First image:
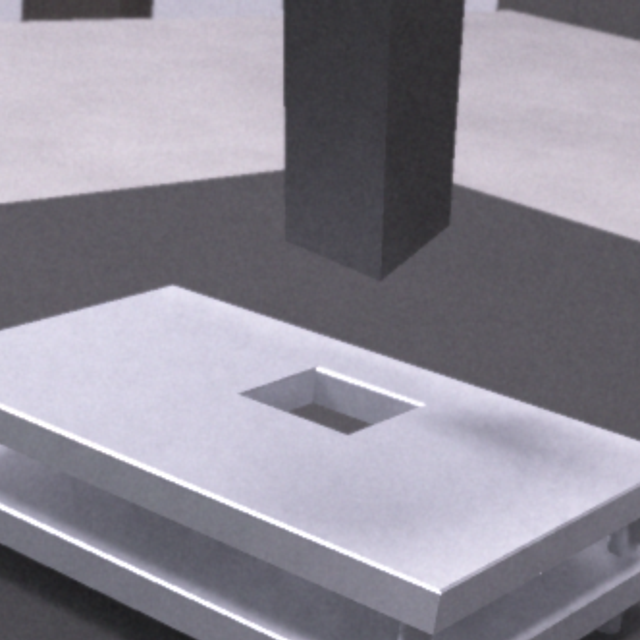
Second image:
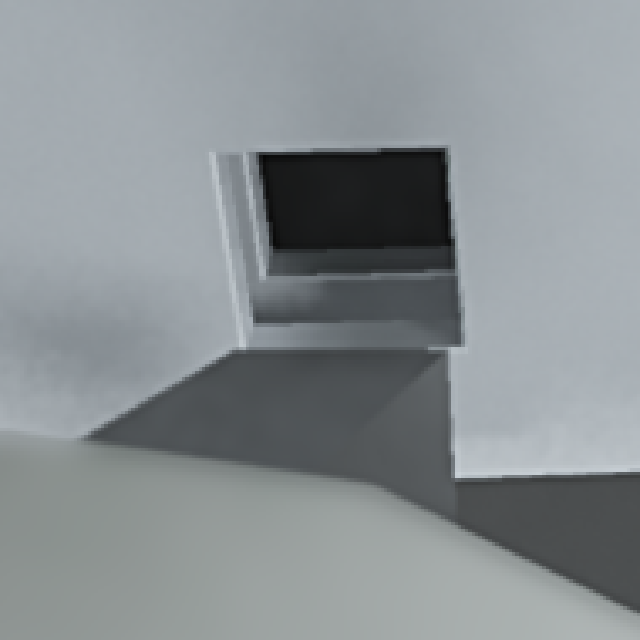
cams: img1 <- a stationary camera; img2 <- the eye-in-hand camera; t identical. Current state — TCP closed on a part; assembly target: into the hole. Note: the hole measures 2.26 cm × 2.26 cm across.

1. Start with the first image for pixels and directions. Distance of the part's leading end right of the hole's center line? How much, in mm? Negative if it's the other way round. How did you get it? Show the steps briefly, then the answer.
Leading end at x=367, y=233, hole at x=331, y=399
Gap along the axis ≈ 28.0 mm
Pushed straight in, it lands at x=345, y=387
Its miss has a component of 11.8 px right
Scale that way ≈ 5.76 px/mm
Offset = 11.8 / 5.76 = 2.0 mm
=> 2.0
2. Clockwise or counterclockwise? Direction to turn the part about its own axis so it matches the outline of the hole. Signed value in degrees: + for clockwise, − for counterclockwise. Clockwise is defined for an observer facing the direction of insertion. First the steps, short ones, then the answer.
Across its leading end, its midline runs from x=320, y=213 to x=415, y=252
Matched to the hole, that would run from x=320, y=213 to x=415, y=252
So it's rolled about 0°
=> 0
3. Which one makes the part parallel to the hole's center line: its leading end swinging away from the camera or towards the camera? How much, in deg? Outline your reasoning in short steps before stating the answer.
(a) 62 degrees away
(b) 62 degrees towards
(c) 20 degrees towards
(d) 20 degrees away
If it were straight, the part would be seen about 76° from end-on
It's seen about 56° from end-on
Its rear end leans 76 - 56 = 20° towards the camera, so its leading end points away from the camera
=> c
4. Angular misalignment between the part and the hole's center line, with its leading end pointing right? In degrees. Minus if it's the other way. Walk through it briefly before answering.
Leading end at x=367, y=233
30 mm back along its center line: x=372, y=74
If it were straight, that would be at x=393, y=52
The difference has a component of 18.1 px left
At about 6.29 px/mm, that's 18.1 / 6.29 = 2.9 mm
Its rear end leans asin(2.9 / 30) = 6° that way, so its leading end points right
=> 6
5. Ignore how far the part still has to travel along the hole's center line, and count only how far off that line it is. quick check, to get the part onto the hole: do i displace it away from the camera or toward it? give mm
toward the camera, 6.7 mm
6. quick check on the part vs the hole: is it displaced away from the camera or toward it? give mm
away from the camera, 6.7 mm
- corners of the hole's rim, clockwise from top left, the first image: x=240, y=394, x=317, y=367, x=422, y=404, x=347, y=433
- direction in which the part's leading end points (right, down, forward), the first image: [0.09, 0.72, 0.69]
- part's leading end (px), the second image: x=347, y=454
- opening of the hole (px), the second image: x=343, y=255
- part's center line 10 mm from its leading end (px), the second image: x=323, y=477
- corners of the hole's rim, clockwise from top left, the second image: x=214, y=154, x=445, y=149, x=463, y=348, x=245, y=356
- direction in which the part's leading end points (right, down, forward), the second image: [0.00, -0.26, 0.97]
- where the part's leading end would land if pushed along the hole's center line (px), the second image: x=369, y=313
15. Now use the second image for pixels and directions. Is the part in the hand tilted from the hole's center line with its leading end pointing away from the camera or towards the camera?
away
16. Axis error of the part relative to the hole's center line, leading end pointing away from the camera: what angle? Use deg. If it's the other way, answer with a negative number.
18
